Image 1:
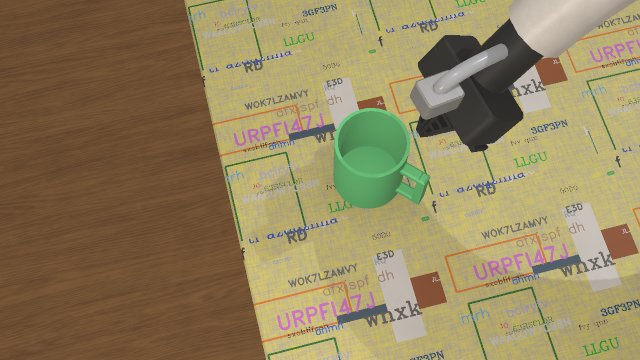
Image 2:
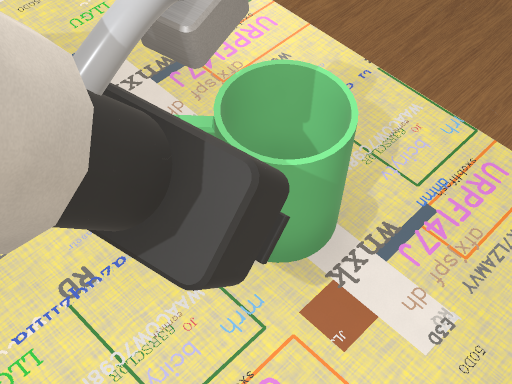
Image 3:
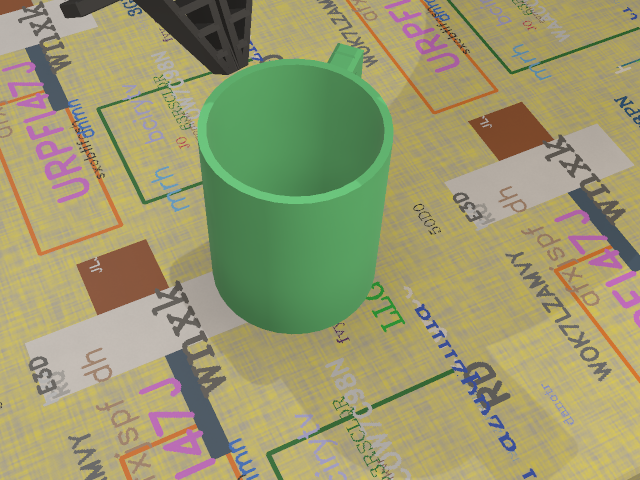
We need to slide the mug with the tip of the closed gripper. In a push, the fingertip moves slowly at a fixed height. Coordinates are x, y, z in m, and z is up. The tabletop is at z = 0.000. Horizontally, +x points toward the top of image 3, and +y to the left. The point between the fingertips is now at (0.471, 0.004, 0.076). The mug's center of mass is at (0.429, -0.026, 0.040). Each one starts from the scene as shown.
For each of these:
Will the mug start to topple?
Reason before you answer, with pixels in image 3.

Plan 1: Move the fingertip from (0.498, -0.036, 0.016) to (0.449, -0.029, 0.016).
Center of mass: (300, 200)
Path: (321, 120) to (305, 197)
The push is 0.016 m up, and the edge of the base is 0.042 m past the center of mass.
Tipping takes table friction over about 2.6, and most tables have less.
Answer: No

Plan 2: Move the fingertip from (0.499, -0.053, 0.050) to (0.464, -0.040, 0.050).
Center of mass: (300, 200)
Path: (359, 70) to (332, 123)
The push is 0.050 m up, and the edge of the base is 0.044 m past the center of mass.
Tipping takes table friction over about 0.9, and most tables have less.
Answer: No

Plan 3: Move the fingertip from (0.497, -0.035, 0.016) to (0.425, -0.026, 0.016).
Center of mass: (300, 200)
Path: (318, 123) to (298, 239)
The push is 0.016 m up, and the edge of the base is 0.043 m past the center of mass.
Tipping takes table friction over about 2.7, and most tables have less.
Answer: No

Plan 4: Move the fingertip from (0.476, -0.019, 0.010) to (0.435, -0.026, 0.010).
Center of mass: (300, 200)
Path: (285, 161) to (298, 230)
The push is 0.010 m up, and the edge of the base is 0.042 m past the center of mass.
Tipping takes table friction over about 4.2, and most tables have less.
Answer: No
